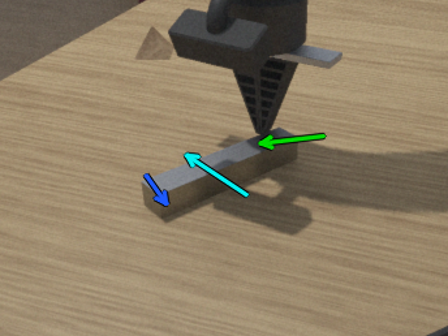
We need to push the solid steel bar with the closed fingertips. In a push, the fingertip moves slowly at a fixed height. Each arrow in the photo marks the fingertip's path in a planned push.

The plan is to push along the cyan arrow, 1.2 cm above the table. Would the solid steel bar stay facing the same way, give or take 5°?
No.
